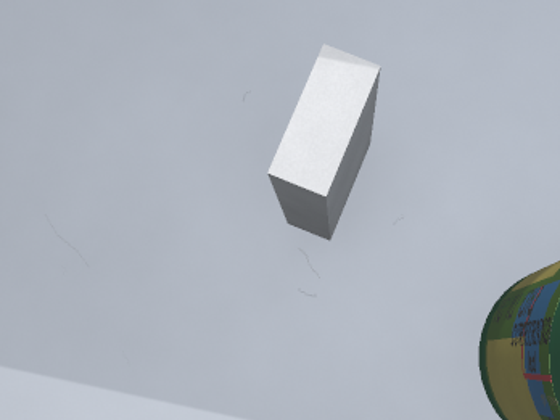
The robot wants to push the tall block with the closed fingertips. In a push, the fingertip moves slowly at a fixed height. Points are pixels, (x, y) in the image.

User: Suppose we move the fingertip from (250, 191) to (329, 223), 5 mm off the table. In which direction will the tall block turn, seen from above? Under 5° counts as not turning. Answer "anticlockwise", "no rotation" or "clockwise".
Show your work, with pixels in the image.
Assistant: In the image, it goes mostly right.
The center of mass is at (327, 156). Projected to the push's height, it's at (329, 181).
The push's line passes below the center of mass.
Pushing right, below the center of mass, turns it counterclockwise.
Answer: anticlockwise
